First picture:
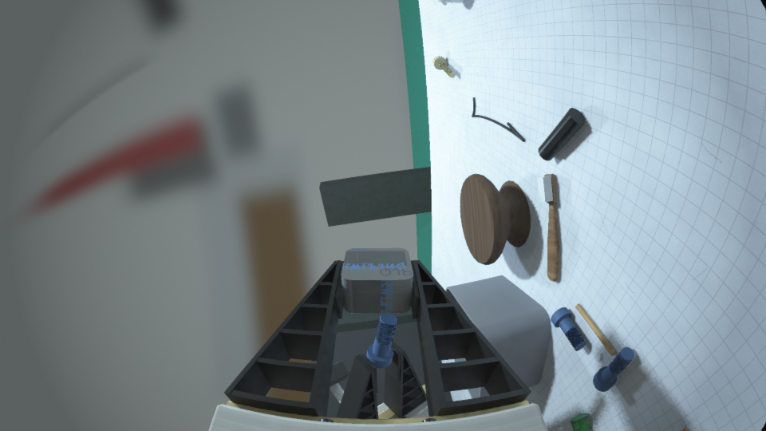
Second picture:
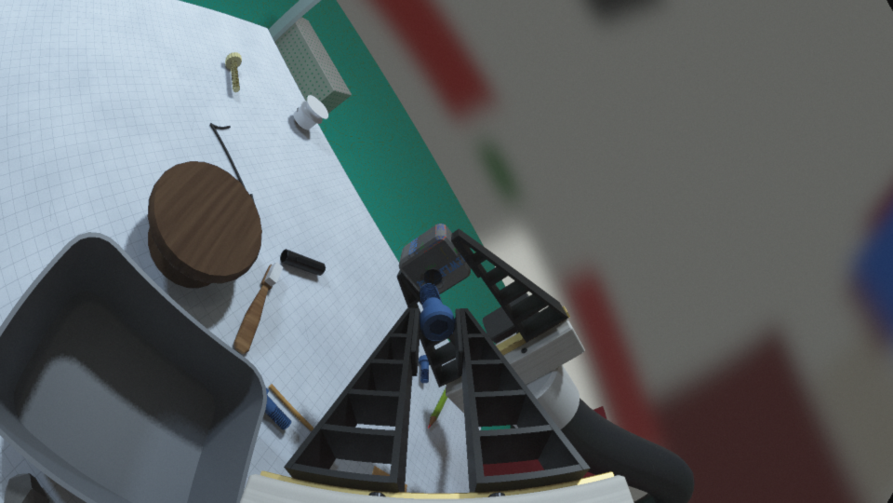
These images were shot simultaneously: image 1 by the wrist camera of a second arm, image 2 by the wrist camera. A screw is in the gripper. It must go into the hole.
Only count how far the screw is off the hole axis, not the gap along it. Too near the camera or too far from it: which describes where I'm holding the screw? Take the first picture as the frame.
Too far from it.
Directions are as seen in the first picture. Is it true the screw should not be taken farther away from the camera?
Yes
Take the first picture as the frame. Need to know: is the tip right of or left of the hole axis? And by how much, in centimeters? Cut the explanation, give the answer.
0.21 cm right
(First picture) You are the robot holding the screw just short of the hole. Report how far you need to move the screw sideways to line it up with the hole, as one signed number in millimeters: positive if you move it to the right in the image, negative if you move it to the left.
-2.1 mm
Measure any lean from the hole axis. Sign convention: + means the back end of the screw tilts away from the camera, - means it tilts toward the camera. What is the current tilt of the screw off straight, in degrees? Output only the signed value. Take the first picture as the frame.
-3
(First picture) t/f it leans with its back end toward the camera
true
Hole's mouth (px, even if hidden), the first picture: [385, 301]
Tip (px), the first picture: [388, 318]
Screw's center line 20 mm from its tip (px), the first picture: [383, 340]
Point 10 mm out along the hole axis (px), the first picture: [385, 313]
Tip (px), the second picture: [428, 291]
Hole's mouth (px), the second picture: [432, 279]
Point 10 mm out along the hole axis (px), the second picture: [432, 286]
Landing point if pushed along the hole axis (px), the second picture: [429, 279]
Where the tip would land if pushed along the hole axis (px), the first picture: [389, 300]
